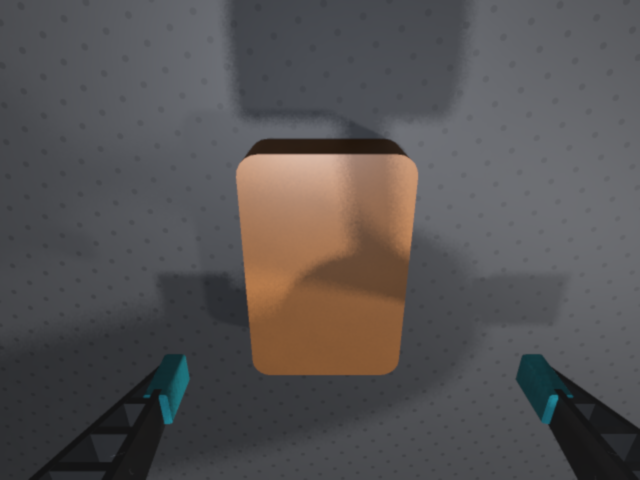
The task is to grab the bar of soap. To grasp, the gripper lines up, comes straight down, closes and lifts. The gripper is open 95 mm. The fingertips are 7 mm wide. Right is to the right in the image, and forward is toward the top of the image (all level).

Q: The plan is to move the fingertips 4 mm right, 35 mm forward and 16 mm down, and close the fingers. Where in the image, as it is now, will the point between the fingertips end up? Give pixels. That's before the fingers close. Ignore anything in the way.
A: (365, 231)

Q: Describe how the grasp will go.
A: The fingers miss it, and close on air.

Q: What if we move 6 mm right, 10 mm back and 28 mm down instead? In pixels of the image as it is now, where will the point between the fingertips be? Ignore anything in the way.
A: (362, 331)

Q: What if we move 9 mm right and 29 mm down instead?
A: (372, 308)

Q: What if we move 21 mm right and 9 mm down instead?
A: (419, 345)

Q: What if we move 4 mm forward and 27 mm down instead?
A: (347, 301)

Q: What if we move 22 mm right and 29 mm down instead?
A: (410, 309)
